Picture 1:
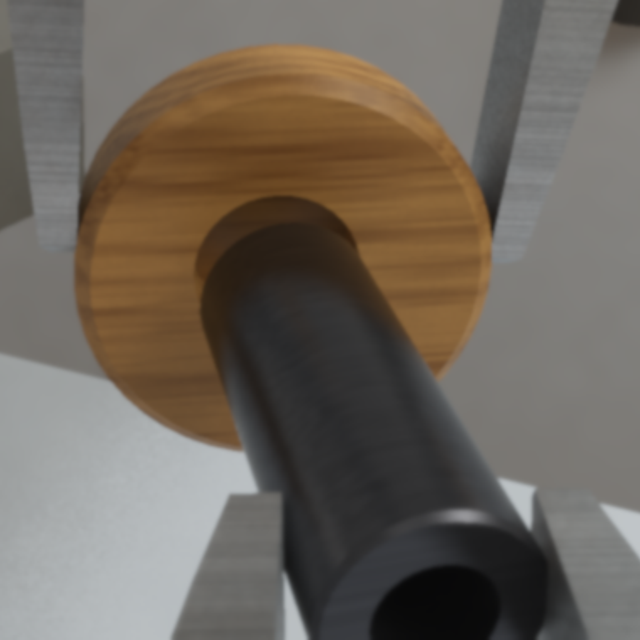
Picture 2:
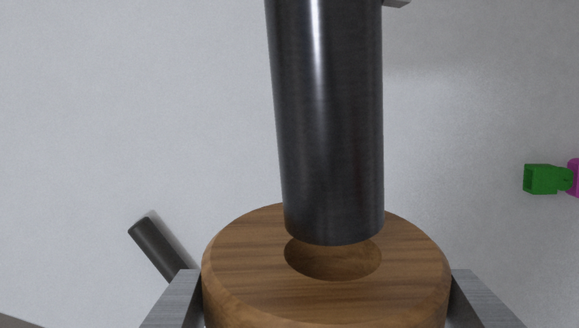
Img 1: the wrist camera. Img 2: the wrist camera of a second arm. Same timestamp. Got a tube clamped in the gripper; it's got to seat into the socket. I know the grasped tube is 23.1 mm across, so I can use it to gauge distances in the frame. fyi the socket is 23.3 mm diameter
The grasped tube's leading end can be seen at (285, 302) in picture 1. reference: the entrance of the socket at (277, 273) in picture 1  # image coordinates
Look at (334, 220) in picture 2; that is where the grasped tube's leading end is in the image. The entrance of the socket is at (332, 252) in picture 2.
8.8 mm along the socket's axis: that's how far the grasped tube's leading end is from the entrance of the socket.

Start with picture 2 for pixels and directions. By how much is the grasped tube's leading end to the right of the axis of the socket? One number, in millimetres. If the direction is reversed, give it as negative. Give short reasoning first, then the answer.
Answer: Tip at (334, 220), socket at (332, 252)
Gap along the axis ≈ 8.8 mm
Pushed straight in, it lands at (332, 252)
Its miss has a component of 0.0 px left
Scale that way ≈ 4.23 px/mm
Offset = 0.0 / 4.23 = 0.0 mm
Final answer: 0.0
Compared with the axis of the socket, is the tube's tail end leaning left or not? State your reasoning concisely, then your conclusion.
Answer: Tip at (334, 220)
30 mm back along its center line: (327, 94)
If it were straight, that would be at (340, 93)
The difference has a component of 12.6 px left
At about 4.78 px/mm, that's 12.6 / 4.78 = 2.6 mm
Its tail end leans asin(2.6 / 30) = 5° that way, so its tip points right
Final answer: yes
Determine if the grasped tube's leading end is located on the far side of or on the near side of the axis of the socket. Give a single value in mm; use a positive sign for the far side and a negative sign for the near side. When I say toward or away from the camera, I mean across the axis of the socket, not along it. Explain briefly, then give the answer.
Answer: Picture 2: tip at (334, 220), socket at (332, 252)
Picture 1: tip at (285, 302), socket at (277, 273)
Let g be the gap along the axis, d the offset away from picture 2's camera, and s the offset to the right in picture 2
s ≈ 0.0 mm
In picture 2 it looks 7.5 mm out along the axis: 0.85 g + 0.53 d = 7.5
In picture 1 it looks 4.0 mm out along the axis: 0.45 g + 0.81 d - 0.38 s = 4.0
Solving: g = 8.8 mm, d = 0.1 mm
Final answer: 0.1
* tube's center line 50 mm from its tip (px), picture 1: (394, 532)
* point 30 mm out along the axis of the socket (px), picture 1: (309, 383)
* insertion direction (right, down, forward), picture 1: [-0.13, -0.41, 0.90]
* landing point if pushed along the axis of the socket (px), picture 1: (277, 273)
